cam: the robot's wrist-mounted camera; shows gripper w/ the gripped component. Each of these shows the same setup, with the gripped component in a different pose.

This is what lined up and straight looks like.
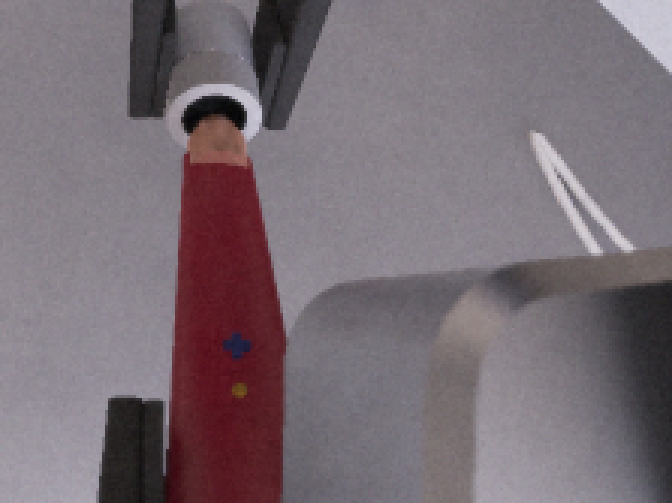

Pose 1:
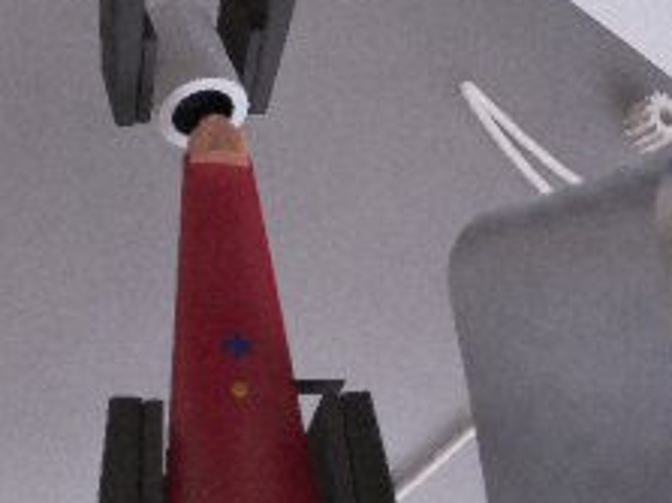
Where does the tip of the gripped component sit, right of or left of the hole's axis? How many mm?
1.2 mm right

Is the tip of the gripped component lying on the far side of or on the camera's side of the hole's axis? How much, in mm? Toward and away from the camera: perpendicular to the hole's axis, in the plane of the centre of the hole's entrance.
1.5 mm to the camera's side
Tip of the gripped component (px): (214, 124)

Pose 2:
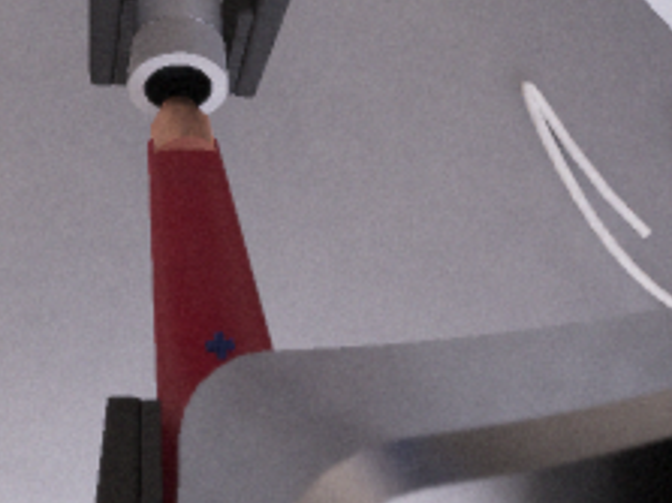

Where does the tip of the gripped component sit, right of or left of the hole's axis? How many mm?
0.2 mm left

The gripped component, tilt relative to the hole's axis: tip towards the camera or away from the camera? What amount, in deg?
0°

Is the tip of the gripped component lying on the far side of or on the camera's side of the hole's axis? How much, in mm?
2.7 mm to the far side
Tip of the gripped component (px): (177, 106)

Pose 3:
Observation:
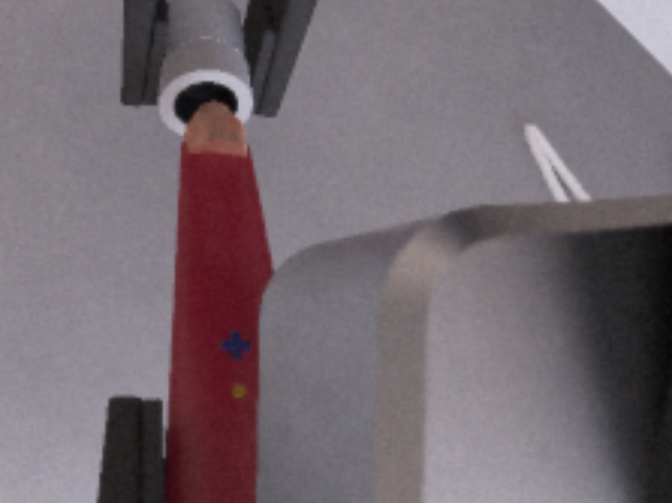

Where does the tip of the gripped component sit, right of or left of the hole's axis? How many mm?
1.1 mm right

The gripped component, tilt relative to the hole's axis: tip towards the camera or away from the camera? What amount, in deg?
3° towards

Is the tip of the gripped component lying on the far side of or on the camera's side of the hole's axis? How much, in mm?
3.0 mm to the camera's side
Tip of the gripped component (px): (213, 112)
